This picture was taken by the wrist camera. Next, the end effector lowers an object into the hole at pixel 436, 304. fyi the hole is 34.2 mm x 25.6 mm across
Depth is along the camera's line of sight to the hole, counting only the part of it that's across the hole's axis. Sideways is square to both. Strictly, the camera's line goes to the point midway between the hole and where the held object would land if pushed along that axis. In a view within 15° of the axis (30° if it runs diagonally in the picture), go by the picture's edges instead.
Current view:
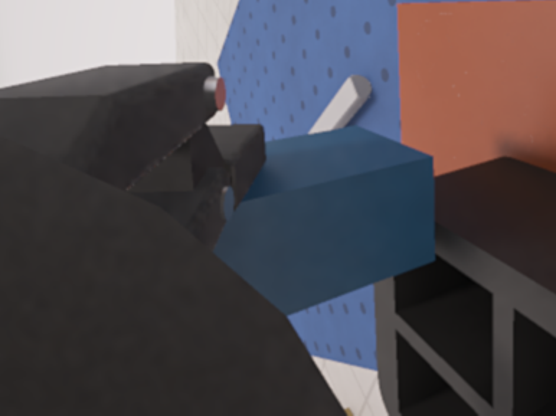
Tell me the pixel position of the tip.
[391, 185]
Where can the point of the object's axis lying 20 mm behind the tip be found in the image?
[318, 204]
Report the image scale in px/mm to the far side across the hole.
2.3
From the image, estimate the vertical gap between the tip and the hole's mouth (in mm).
1.8
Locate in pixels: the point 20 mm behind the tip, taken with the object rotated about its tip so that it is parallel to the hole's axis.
[318, 206]
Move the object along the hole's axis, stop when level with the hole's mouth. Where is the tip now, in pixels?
[398, 183]
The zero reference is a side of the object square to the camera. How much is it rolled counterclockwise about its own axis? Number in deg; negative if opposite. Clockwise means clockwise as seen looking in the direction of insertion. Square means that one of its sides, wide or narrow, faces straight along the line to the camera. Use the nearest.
-26
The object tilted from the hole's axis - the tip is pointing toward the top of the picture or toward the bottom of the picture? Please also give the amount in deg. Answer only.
1° down
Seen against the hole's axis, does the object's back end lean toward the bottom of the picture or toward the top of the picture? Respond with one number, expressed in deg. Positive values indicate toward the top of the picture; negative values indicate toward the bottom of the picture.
1
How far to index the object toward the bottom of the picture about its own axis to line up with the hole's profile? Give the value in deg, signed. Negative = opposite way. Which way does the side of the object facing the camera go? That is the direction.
1
